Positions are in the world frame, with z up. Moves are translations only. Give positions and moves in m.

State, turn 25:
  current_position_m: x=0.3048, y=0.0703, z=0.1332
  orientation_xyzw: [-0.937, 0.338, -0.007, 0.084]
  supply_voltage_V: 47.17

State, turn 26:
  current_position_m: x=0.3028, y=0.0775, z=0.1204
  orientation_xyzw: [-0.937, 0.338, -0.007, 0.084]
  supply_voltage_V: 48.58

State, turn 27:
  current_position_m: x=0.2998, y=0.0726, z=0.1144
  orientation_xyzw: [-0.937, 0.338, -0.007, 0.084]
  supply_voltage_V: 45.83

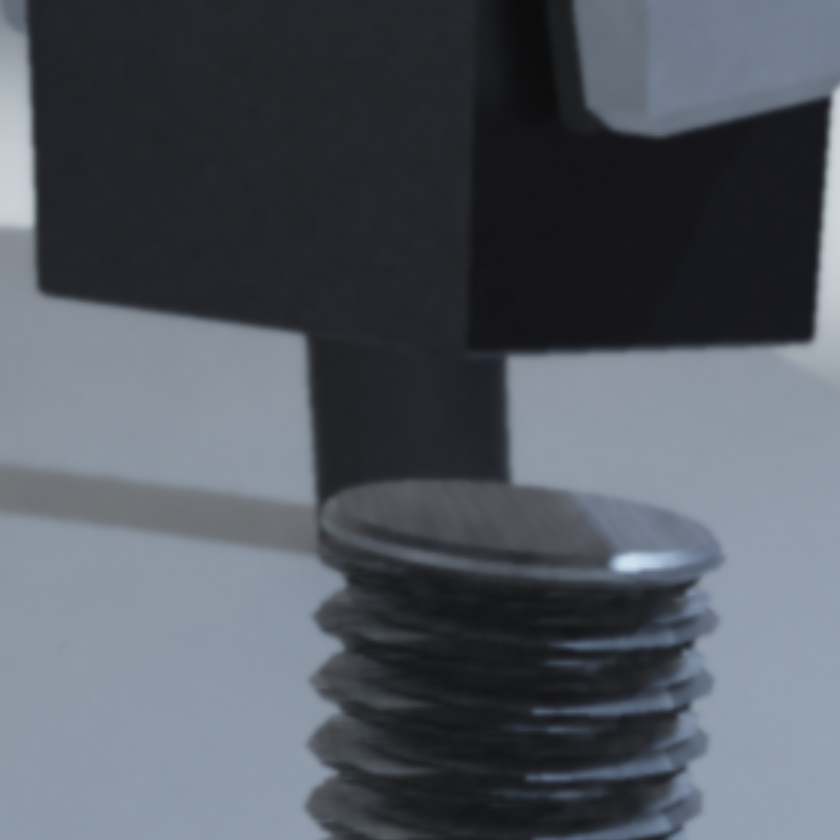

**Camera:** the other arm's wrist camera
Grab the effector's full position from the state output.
x=0.2998, y=0.0726, z=0.1144
